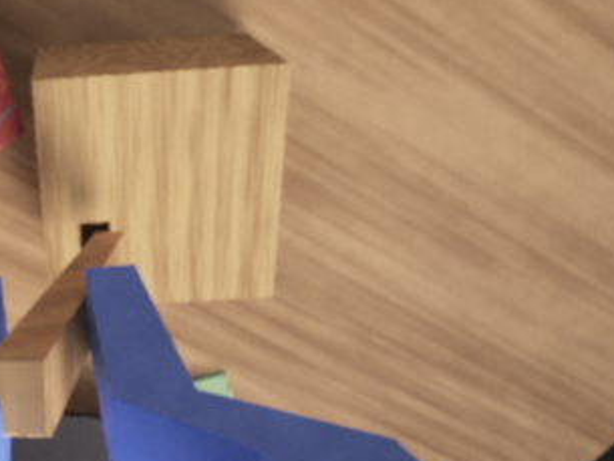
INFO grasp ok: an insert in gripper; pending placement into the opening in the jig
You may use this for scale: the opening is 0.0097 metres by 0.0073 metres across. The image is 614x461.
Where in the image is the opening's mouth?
(95, 241)

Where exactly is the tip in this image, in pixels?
(111, 251)

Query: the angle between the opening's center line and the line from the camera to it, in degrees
26 degrees

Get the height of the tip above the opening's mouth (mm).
8.6 mm

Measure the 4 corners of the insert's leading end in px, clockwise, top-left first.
(96, 231), (124, 231), (126, 270), (98, 270)

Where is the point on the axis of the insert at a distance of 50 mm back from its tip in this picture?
(72, 313)

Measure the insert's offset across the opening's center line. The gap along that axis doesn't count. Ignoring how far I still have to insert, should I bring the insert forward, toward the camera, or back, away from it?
I should bring it back.

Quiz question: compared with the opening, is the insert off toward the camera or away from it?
Toward it

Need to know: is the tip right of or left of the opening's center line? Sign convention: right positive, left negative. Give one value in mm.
+3.3

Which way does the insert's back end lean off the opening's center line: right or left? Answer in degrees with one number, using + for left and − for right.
+8

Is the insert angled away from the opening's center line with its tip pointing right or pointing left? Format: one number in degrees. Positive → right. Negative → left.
+8

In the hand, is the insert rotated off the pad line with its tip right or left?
Right

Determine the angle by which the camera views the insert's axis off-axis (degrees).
13 degrees

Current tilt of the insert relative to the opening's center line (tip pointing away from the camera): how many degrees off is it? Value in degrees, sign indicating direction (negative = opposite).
+17
